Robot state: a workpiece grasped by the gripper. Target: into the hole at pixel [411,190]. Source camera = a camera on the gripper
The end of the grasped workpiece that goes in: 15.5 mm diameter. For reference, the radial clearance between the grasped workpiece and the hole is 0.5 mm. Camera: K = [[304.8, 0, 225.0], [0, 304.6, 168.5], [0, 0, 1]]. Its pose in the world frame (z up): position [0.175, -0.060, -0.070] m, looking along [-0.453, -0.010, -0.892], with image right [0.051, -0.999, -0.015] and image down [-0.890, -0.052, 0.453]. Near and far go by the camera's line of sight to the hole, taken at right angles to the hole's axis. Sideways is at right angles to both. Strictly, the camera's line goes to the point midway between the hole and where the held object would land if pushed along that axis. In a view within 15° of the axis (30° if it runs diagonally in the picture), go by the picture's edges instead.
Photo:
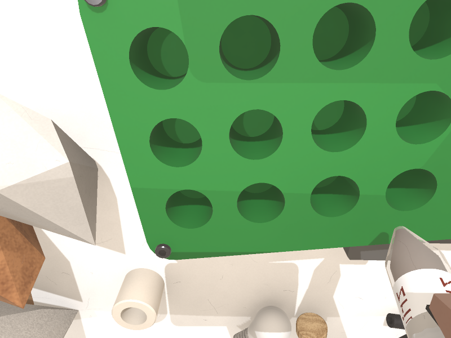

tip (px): [400, 230]
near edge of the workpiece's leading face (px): [397, 226]
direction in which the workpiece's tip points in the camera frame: [0.19, -0.51, 0.84]
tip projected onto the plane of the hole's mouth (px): [388, 215]
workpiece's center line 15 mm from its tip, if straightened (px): [426, 264]

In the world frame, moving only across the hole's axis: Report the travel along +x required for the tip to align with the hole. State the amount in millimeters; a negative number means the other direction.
10.4

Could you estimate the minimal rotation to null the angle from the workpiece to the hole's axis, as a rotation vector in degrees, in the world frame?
[10, 5, 0]

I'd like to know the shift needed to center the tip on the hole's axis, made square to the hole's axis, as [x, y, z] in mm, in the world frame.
[10.4, -4.5, 0.0]

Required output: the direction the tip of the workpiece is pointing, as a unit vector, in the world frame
[0.08, -0.17, -0.98]

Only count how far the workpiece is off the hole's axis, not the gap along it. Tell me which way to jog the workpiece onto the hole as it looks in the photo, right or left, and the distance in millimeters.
Right, 10.8 millimeters

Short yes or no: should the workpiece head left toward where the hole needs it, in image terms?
No

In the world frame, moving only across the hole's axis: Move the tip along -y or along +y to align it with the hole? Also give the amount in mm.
4.5 mm -y

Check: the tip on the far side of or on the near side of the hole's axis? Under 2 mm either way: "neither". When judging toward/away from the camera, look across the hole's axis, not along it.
far side

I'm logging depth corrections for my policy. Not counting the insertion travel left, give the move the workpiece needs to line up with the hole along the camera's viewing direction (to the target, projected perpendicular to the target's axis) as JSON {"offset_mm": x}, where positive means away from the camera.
{"offset_mm": -3.6}

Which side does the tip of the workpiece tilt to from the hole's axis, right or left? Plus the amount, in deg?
10.2 degrees right

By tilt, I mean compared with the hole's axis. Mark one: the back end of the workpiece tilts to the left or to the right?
left
